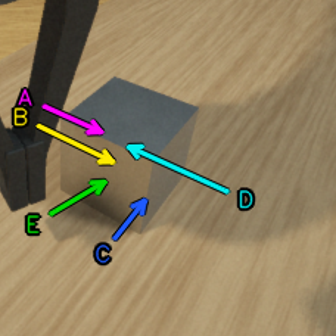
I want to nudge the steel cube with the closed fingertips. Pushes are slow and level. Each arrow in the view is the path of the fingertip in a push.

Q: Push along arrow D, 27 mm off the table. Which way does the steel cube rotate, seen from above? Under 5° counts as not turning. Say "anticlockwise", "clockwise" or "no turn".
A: clockwise
